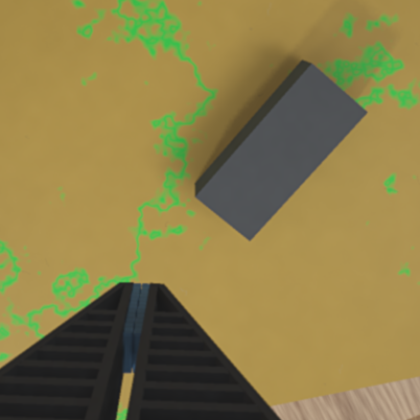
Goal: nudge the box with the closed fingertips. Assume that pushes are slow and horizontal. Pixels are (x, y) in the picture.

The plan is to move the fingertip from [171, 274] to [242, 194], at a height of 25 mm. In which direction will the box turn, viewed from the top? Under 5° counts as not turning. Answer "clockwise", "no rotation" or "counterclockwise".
no rotation
